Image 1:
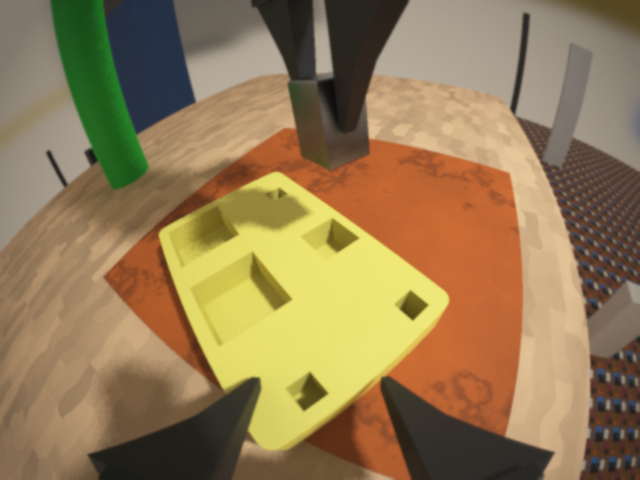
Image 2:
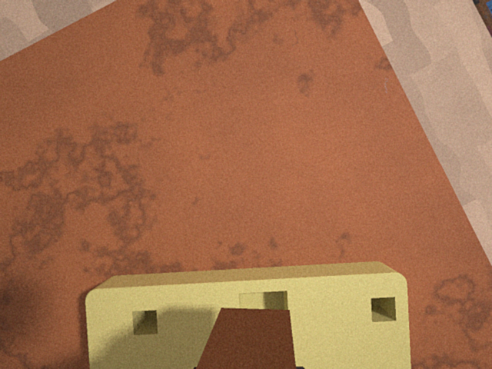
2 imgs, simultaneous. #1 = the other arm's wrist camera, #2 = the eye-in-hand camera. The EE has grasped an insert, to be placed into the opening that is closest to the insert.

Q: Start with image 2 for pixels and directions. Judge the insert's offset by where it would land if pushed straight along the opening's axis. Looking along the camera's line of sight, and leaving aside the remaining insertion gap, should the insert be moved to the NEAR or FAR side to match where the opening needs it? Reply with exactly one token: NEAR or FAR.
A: FAR
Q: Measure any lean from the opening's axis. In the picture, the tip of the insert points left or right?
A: right
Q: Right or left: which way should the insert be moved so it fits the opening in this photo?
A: right
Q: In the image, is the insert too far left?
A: Yes
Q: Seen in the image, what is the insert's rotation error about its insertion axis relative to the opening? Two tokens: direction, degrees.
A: clockwise 3
